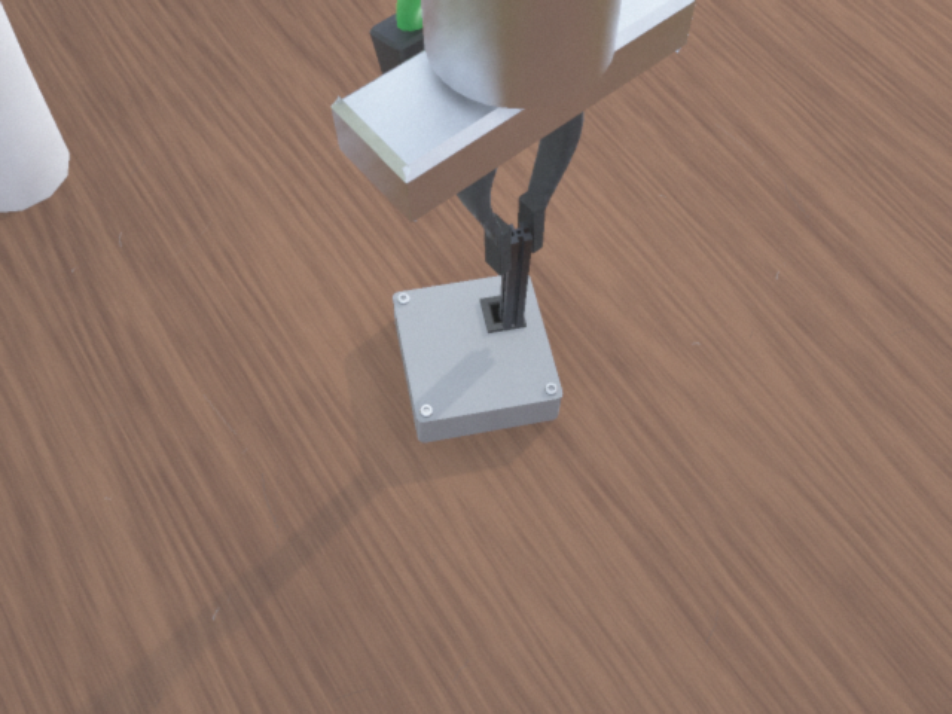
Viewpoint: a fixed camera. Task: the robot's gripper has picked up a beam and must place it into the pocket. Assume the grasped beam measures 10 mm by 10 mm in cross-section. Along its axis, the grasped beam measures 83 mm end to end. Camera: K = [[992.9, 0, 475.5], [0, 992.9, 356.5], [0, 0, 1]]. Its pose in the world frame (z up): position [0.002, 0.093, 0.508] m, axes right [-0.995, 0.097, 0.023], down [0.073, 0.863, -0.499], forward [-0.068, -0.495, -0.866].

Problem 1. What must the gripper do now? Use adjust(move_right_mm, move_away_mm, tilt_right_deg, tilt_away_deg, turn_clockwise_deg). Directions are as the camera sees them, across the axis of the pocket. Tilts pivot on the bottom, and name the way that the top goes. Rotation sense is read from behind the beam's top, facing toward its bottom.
adjust(-4.5, 12.1, 0, 4, 3)
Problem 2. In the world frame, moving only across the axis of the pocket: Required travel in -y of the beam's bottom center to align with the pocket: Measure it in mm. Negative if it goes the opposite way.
+12.7
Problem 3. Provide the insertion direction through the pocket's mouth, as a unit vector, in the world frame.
[0.00, 0.00, -1.00]
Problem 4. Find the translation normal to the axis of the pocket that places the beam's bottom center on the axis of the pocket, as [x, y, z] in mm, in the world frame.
[2.1, -12.7, 0.0]
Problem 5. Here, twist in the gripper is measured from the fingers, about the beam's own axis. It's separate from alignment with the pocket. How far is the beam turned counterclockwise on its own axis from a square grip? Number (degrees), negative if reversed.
-24
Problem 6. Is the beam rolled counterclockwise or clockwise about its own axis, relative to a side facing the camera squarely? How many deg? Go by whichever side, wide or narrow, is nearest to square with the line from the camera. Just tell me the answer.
20° counterclockwise
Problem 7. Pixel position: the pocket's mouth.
x=503, y=311
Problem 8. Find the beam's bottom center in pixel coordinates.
x=510, y=320
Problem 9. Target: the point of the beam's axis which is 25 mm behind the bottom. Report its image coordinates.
x=513, y=296
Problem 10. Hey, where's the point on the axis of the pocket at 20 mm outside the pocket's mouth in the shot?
x=504, y=290
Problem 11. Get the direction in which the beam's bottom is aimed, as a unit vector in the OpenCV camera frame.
[-0.01, 0.44, 0.90]
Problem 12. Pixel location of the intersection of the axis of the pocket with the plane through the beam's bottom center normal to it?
x=504, y=300
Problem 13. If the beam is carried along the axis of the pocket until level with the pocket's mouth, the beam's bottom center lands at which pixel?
x=509, y=331
